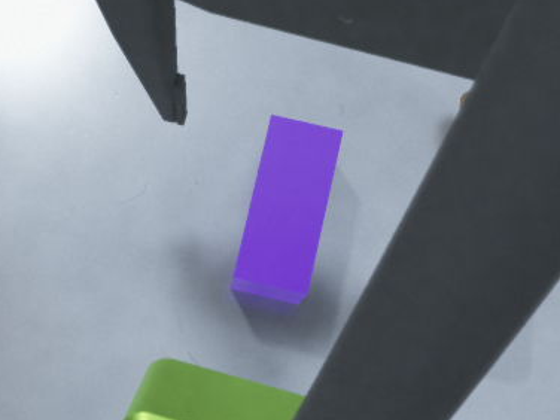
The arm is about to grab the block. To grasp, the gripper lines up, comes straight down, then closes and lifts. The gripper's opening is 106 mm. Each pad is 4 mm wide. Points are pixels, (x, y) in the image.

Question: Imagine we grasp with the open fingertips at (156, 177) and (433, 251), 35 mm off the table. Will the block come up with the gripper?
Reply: No.
